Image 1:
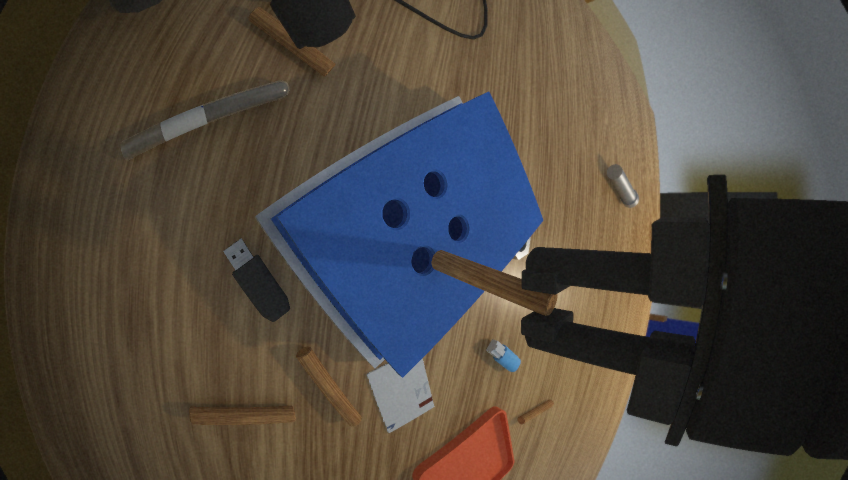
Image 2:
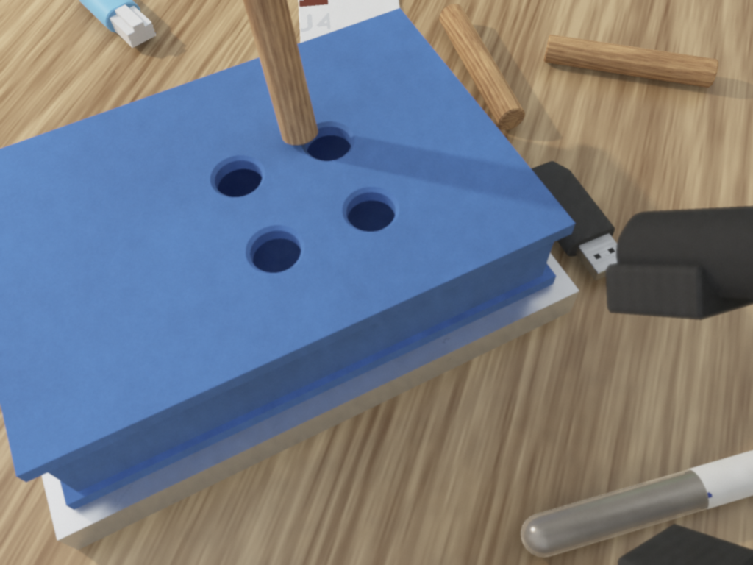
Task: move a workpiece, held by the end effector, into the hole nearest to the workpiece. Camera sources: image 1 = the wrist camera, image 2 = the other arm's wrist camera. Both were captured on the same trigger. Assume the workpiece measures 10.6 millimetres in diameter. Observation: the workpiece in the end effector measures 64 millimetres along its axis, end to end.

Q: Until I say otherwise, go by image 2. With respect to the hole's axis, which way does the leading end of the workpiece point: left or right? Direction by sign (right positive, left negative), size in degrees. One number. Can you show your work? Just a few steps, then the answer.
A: Leading end at [300, 135]
30 mm back along its center line: [275, 38]
If it were straight, that would be at [285, 52]
The difference has a component of 8.6 px left
At about 3.91 px/mm, that's 8.6 / 3.91 = 2.2 mm
Its tail end leans asin(2.2 / 30) = 4° that way, so its leading end points right
=> +4
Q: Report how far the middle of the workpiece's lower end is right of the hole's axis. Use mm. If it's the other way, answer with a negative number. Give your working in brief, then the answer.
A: Leading end at [300, 135], hole at [328, 141]
Gap along the axis ≈ 1.3 mm
Pushed straight in, it lands at [301, 138]
Its miss has a component of 26.3 px left
Scale that way ≈ 3.43 px/mm
Offset = 26.3 / 3.43 = 7.7 mm
=> -7.7
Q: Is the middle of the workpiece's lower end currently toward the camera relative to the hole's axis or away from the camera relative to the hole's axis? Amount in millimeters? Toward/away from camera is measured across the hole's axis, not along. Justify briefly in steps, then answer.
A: Image 2: leading end at [300, 135], hole at [328, 141]
Image 1: leading end at [438, 259], hole at [424, 260]
Let g be the gap along the axis, d the offset away from image 2's camera, and s the offset to the right in image 2
s ≈ -7.7 mm
In image 2 it looks 2.4 mm out along the axis: 0.69 g + 0.73 d + 0.02 s = 2.4
In image 1 it looks -1.7 mm across the axis (down is positive): 0.88 d + 0.48 s = -1.7
Solving: g = 1.3 mm, d = 2.3 mm
=> Away, 2.3 mm
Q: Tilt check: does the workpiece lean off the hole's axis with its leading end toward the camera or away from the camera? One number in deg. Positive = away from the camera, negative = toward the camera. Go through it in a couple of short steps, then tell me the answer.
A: If it were straight, the workpiece would be seen about 44° from end-on
It's seen about 58° from end-on
Its tail end leans 58 - 44 = 14° away from the camera, so its leading end points toward the camera
=> -14
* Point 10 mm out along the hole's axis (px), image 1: [436, 262]
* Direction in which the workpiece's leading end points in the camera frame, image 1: [-0.67, -0.23, 0.71]
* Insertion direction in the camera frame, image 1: [-0.57, -0.04, 0.82]
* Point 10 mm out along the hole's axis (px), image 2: [324, 116]
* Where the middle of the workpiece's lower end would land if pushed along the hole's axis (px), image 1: [436, 259]
